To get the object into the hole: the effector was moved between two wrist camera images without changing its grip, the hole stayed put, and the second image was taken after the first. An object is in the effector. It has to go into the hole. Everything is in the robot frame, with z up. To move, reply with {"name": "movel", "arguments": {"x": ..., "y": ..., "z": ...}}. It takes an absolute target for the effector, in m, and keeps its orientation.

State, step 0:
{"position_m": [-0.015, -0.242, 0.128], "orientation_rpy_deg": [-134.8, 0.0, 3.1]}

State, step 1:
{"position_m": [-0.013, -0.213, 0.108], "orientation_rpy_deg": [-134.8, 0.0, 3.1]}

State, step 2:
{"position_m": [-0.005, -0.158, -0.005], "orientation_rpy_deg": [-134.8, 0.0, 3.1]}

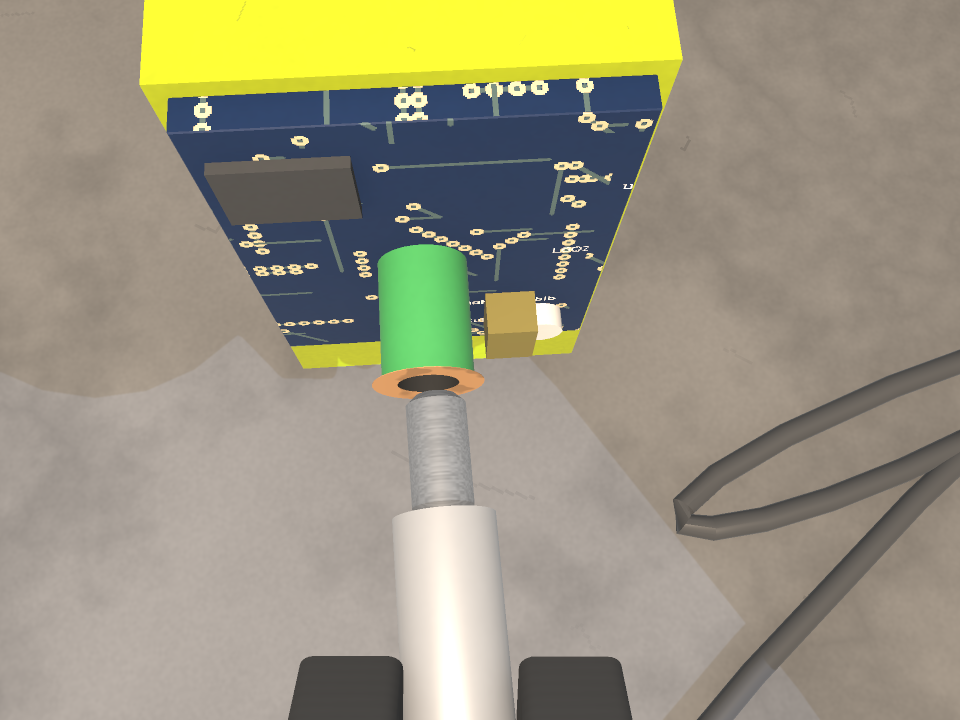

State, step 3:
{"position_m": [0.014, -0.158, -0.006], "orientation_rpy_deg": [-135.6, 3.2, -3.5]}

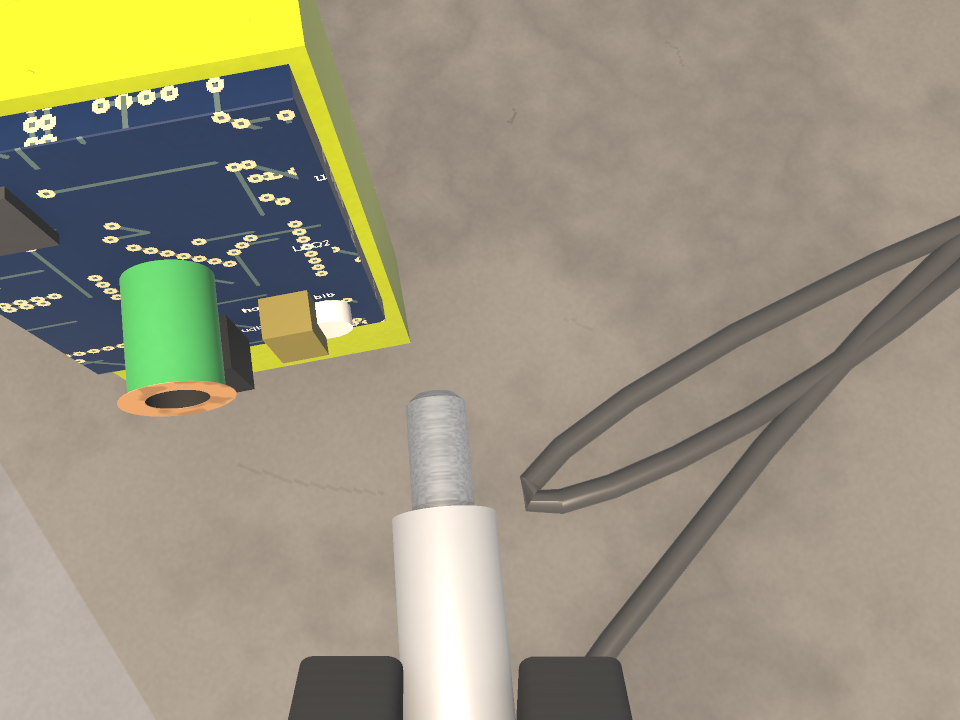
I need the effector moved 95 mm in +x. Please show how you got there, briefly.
Now at [0.014, -0.158, -0.006]
Move by [0.095, 0.000, 0.000]
x: 0.014 + 0.095 = 0.109
y: -0.158 + 0.000 = -0.158
z: -0.006 + 0.000 = -0.006
Answer: {"name": "movel", "arguments": {"x": 0.109, "y": -0.158, "z": -0.006}}
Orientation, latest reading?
[-135.6, 3.2, -3.5]
